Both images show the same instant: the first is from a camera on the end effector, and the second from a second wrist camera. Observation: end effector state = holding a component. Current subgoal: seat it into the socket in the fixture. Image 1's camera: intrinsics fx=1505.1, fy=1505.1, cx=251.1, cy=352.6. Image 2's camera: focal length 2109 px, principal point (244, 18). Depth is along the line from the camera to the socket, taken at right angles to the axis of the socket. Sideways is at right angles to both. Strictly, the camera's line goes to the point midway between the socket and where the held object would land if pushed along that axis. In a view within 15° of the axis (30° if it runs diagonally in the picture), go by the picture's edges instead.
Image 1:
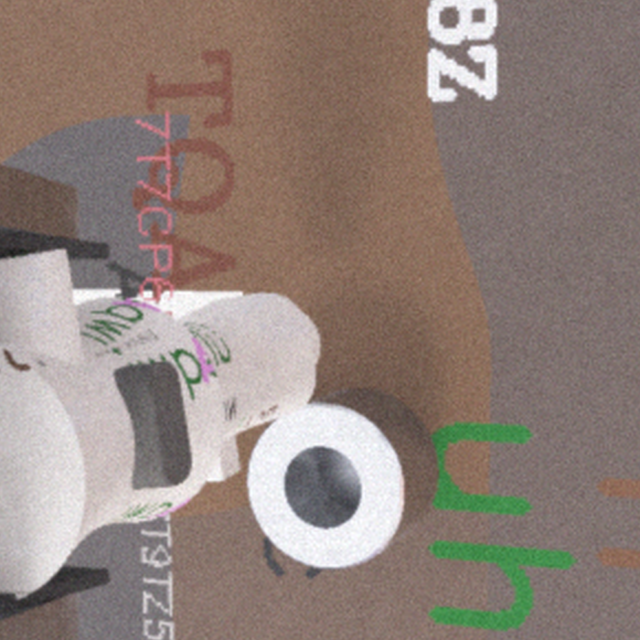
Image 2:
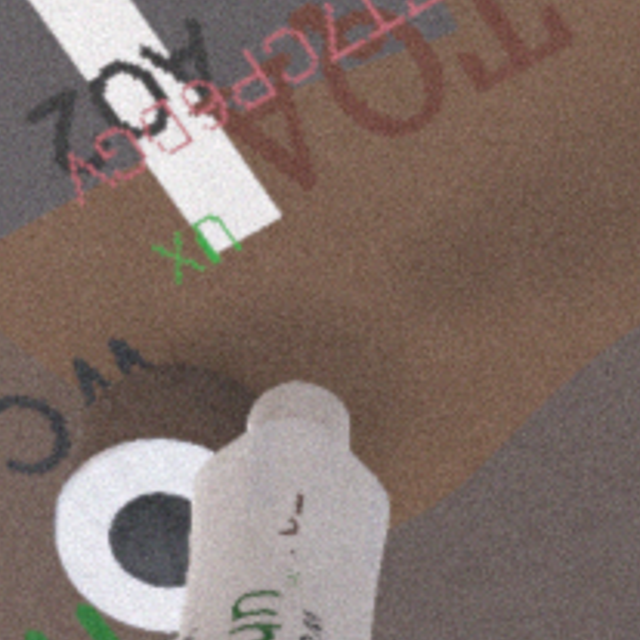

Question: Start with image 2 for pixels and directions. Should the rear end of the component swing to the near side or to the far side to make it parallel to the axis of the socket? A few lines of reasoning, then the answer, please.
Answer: Tip at (300, 423)
20 mm back along its center line: (281, 584)
If it were straight, that would be at (281, 571)
The difference has a component of 12.9 px to the far side
At about 11.77 px/mm, that's 12.9 / 11.77 = 1.1 mm
Its rear end leans asin(1.1 / 20) = 3° that way, so its tip points to the near side
Final answer: Near side

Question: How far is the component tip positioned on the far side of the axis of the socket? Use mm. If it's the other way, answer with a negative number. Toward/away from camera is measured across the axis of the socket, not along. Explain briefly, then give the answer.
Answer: Image 2: tip at (300, 423), socket at (164, 540)
Image 1: tip at (286, 343), socket at (322, 487)
Let g be the gap along the axis, d the offset away from image 2's camera, and s the offset to the right in image 2
s ≈ 9.2 mm
In image 2 it looks -11.2 mm out along the axis: 0.58 g + 0.82 d - 0.04 s = -11.2
In image 1 it looks -15.8 mm across the axis (down is positive): 0.95 d - 0.32 s = -15.8
Solving: g = 0.5 mm, d = -13.5 mm
Final answer: -13.5

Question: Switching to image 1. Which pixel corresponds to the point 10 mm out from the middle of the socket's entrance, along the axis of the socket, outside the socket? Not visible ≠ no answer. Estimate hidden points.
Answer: (286, 506)

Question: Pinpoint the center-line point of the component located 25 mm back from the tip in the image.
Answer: (194, 380)

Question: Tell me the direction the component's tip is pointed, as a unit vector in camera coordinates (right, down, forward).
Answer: [0.37, -0.15, 0.92]

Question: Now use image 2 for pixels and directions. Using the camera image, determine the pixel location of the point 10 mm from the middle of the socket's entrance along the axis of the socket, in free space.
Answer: (147, 614)

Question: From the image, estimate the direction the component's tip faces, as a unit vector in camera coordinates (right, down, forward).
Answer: [0.09, -0.40, 0.91]

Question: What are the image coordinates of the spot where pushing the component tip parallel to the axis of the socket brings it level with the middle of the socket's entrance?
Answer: (300, 421)

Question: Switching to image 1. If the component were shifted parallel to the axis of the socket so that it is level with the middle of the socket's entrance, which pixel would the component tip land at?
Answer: (287, 343)
